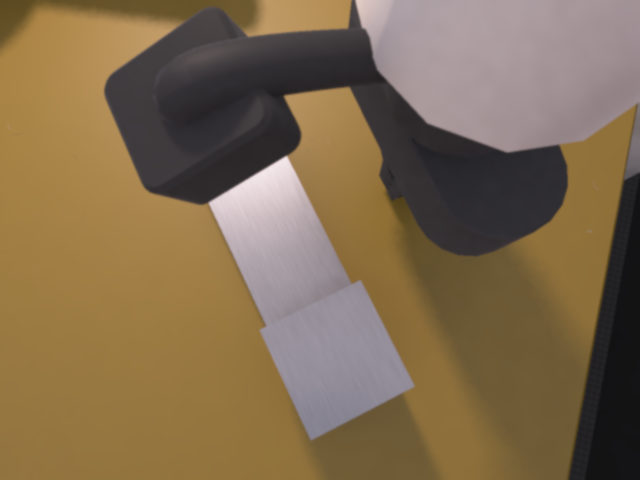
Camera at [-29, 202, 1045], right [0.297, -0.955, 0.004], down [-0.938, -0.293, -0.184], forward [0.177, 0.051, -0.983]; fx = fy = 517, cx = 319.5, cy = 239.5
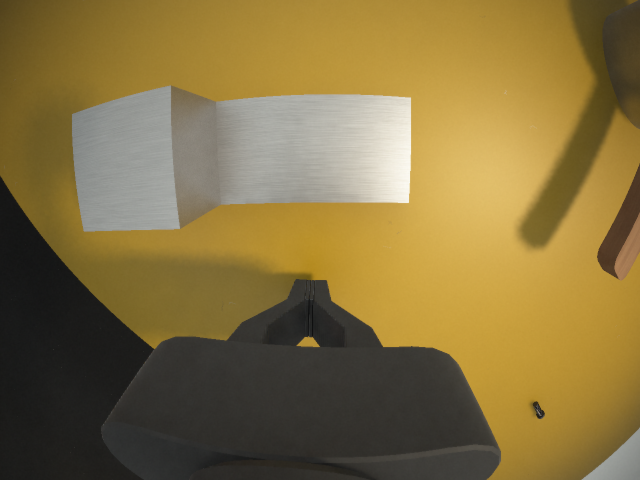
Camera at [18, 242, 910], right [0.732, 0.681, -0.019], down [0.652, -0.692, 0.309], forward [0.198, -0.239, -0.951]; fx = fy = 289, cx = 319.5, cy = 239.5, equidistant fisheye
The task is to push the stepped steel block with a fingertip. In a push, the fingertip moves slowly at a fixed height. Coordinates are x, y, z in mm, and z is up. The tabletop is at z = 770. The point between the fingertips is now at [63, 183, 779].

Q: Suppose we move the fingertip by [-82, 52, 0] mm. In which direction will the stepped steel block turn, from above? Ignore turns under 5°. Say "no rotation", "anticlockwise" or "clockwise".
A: anticlockwise
